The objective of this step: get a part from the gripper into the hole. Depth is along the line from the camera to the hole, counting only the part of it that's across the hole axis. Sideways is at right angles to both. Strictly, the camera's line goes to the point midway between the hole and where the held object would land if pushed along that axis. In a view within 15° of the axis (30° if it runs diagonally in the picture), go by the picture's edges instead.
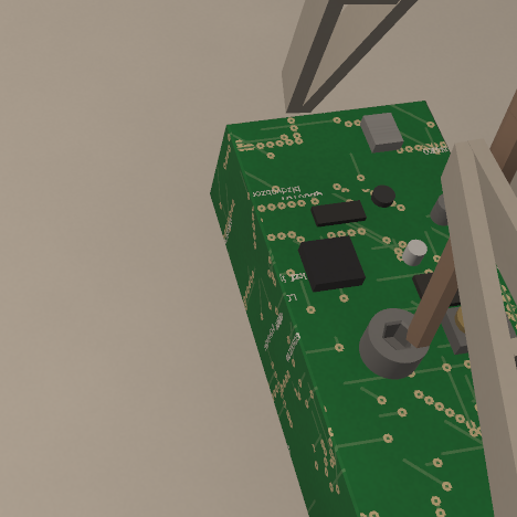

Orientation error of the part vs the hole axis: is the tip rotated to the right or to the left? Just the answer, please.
Right
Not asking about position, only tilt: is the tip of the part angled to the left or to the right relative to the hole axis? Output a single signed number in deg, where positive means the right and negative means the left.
+4
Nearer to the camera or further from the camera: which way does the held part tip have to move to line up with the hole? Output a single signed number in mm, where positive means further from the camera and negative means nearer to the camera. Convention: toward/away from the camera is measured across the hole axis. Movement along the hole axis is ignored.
+0.3
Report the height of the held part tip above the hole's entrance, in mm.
2.6
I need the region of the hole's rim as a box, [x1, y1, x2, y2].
[385, 322, 413, 347]
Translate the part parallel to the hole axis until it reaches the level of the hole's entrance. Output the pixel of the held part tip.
[413, 345]
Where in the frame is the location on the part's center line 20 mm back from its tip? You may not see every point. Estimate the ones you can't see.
[450, 269]
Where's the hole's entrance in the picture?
[399, 335]
